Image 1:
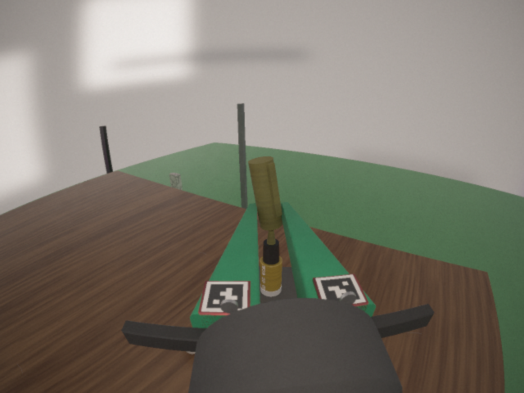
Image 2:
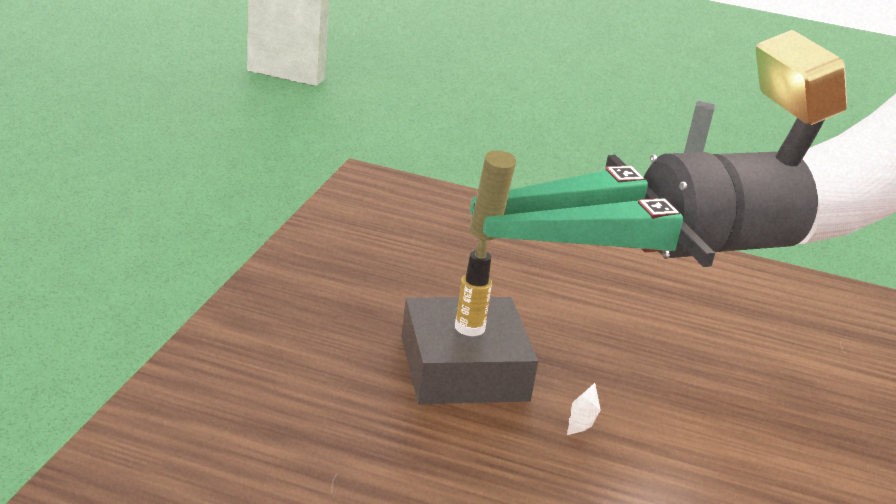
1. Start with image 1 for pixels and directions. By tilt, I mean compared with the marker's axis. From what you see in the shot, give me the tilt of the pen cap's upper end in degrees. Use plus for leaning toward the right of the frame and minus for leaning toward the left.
-8°
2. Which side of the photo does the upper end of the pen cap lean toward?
The left.
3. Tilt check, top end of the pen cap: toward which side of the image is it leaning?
Left
